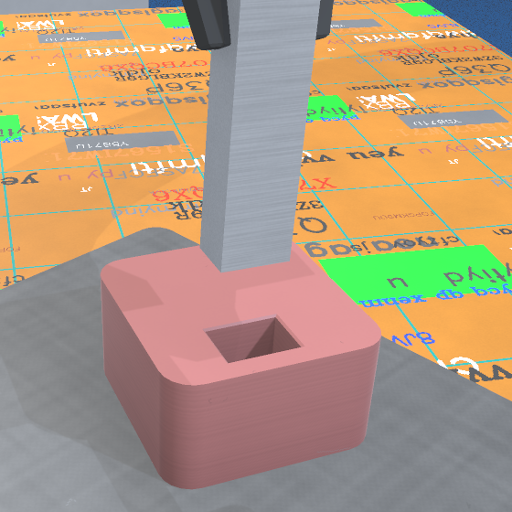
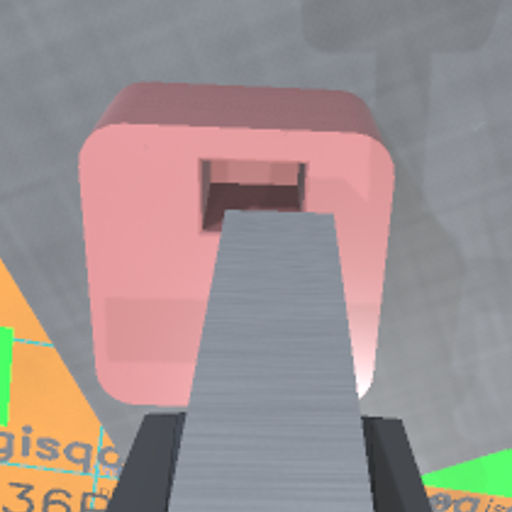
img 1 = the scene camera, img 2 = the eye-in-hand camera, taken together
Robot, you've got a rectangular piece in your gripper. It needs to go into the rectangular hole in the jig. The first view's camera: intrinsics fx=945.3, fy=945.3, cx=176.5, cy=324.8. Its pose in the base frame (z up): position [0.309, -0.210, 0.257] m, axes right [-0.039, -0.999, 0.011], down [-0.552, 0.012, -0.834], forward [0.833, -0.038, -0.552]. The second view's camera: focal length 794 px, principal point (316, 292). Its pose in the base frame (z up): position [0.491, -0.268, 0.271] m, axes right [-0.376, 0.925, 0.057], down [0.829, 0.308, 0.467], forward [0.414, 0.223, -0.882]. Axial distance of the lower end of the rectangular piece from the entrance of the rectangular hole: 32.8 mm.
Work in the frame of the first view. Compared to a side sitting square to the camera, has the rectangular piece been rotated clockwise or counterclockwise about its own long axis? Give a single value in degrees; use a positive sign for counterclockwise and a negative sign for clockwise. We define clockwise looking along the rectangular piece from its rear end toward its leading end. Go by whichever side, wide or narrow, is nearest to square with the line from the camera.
27
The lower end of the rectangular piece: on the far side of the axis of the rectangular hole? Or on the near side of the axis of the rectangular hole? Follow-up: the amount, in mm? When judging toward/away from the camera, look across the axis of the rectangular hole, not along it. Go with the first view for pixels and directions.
near side, 4.5 mm
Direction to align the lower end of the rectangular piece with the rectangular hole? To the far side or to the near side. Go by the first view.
far side
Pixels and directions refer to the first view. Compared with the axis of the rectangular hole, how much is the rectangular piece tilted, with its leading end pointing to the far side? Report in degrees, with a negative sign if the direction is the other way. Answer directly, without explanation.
0
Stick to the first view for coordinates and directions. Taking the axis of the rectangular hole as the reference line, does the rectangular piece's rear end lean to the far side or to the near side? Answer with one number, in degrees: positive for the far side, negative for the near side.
0
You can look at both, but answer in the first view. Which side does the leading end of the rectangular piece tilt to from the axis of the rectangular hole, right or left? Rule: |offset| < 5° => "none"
none
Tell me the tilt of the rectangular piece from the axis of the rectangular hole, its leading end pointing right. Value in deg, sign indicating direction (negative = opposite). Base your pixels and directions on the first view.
-1
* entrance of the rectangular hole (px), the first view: (252, 337)
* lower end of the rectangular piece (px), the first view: (244, 254)
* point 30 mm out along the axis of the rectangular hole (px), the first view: (258, 256)
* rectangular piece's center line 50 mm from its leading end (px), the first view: (258, 91)
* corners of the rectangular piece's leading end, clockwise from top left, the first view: (199, 247), (266, 237), (289, 261), (220, 272)
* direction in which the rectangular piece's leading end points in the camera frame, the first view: [-0.04, 0.84, 0.55]
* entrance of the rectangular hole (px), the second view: (253, 198)
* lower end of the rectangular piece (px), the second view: (278, 246)
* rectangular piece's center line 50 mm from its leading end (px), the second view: (275, 379)
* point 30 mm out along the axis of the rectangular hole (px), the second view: (251, 249)
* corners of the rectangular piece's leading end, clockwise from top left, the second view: (225, 209), (333, 213), (329, 281), (225, 278)
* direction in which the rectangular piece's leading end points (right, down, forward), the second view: [-0.03, -0.46, 0.89]
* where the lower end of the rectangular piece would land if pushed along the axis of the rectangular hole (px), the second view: (276, 191)
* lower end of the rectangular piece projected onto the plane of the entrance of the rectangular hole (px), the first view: (239, 344)
